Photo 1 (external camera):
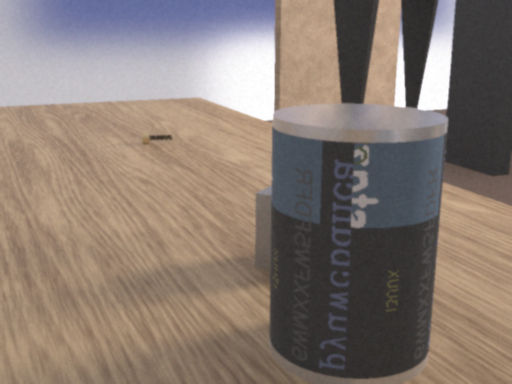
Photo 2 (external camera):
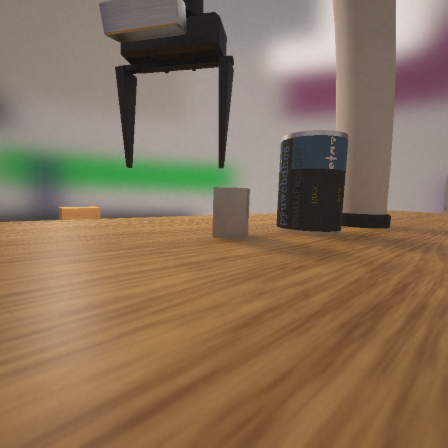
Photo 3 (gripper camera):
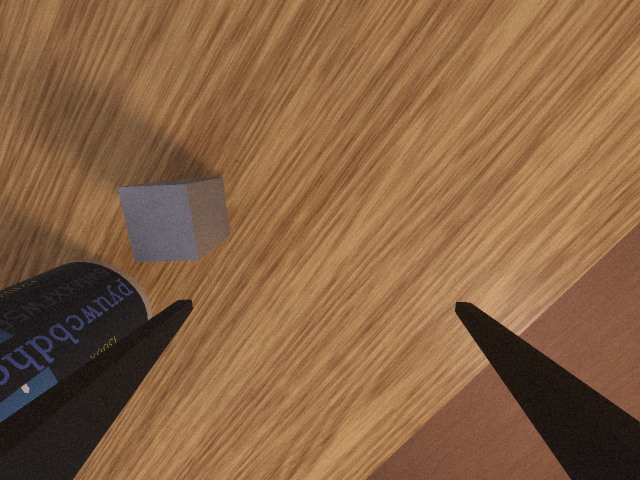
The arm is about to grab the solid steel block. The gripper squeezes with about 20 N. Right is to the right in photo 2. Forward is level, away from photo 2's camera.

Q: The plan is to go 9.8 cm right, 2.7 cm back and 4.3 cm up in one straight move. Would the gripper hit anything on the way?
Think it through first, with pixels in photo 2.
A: Path of the gripper's tip: (173, 168) to (264, 125)
Height above the table: 7.0 cm to 11.3 cm
Nothing is in the way.
Answer: No
